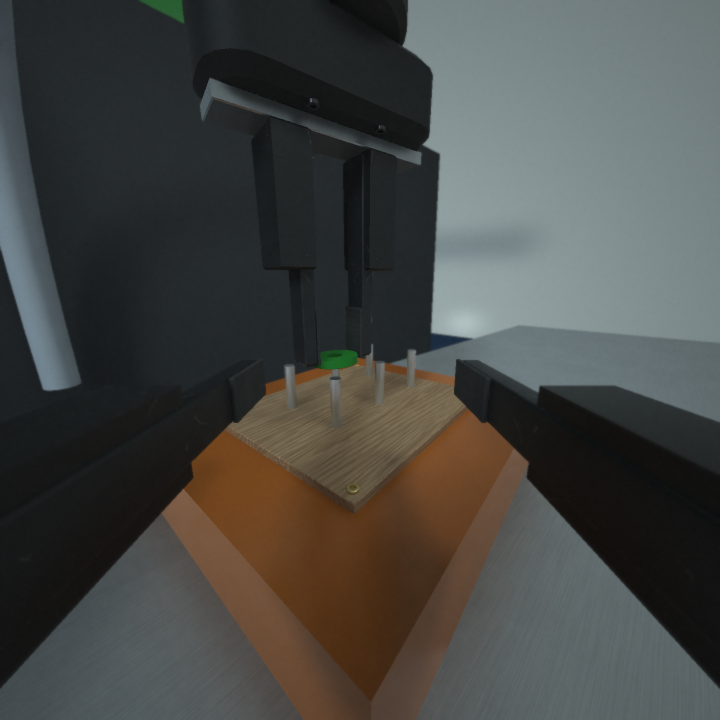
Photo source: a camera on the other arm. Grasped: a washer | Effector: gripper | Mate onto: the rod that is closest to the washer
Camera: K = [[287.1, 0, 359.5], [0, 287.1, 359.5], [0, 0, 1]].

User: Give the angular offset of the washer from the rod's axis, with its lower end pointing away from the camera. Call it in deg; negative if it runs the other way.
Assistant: 0

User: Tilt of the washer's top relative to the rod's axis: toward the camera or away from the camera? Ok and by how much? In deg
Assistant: 0 degrees

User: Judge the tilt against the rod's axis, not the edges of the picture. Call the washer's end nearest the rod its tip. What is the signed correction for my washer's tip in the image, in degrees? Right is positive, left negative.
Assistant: -3°

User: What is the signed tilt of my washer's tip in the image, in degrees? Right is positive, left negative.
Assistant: 3°

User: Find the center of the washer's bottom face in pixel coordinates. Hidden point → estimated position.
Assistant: x=335, y=362

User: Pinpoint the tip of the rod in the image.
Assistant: x=335, y=378

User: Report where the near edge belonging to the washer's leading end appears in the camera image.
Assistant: x=335, y=369

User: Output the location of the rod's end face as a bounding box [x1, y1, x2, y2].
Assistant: [329, 376, 340, 380]

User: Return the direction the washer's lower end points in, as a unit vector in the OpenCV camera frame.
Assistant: [0.06, 0.96, 0.27]

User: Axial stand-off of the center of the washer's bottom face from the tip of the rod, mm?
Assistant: 9 mm

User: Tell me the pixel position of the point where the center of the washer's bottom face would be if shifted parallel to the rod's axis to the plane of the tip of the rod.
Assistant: x=335, y=377

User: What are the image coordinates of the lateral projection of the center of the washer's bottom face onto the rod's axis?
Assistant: x=334, y=363
